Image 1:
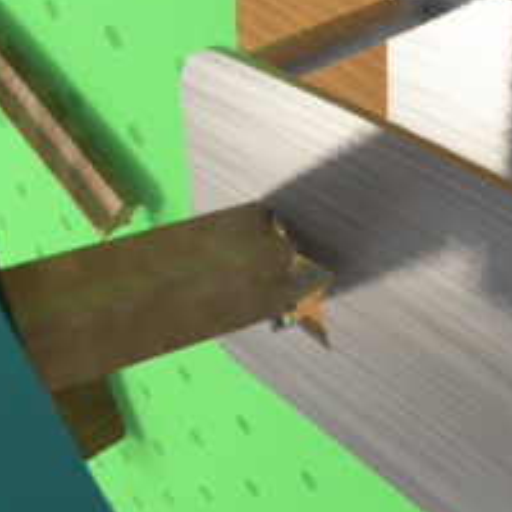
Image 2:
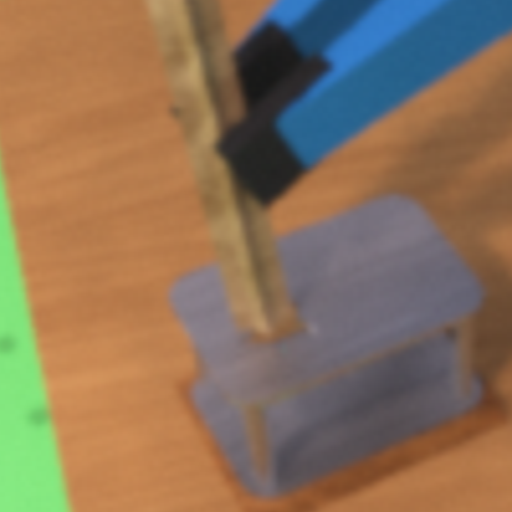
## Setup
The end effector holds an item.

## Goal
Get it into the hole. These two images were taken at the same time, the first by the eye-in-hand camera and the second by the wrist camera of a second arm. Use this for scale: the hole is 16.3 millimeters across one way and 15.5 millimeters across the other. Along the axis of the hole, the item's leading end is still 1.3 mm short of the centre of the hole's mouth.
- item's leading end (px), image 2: [263, 317]
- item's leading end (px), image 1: [266, 259]

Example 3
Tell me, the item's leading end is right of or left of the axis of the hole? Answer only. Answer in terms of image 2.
left
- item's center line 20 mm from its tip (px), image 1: [119, 304]

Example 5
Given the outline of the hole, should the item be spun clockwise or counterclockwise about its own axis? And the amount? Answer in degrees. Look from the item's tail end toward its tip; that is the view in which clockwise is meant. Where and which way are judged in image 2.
6° clockwise

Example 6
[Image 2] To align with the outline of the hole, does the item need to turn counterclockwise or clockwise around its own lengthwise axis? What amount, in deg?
6° clockwise
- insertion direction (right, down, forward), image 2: [-0.01, 0.61, 0.79]

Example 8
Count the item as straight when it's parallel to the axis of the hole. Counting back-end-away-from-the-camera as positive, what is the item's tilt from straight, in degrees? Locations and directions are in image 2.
9 degrees

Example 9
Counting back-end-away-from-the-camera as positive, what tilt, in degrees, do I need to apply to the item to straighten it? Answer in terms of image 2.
-9 degrees
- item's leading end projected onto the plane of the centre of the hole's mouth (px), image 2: [263, 321]
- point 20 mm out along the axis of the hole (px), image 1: [144, 358]

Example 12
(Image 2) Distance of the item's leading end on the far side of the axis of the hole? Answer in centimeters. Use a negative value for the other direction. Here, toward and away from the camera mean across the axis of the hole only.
+0.20

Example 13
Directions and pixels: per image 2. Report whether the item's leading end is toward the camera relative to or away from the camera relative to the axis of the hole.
away
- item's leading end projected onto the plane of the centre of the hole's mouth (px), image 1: [275, 255]
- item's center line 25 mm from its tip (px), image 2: [240, 228]
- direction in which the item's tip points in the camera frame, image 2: [0.09, 0.71, 0.70]
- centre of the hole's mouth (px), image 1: [287, 284]
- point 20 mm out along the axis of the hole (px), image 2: [268, 265]

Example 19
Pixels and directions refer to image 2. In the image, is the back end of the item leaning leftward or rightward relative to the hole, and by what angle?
Leftward, 4°
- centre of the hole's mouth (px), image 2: [277, 326]

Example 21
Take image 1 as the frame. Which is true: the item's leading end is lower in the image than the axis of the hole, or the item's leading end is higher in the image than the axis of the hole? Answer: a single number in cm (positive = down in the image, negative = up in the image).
-0.35

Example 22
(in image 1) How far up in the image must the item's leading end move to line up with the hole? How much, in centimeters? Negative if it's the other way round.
-0.35
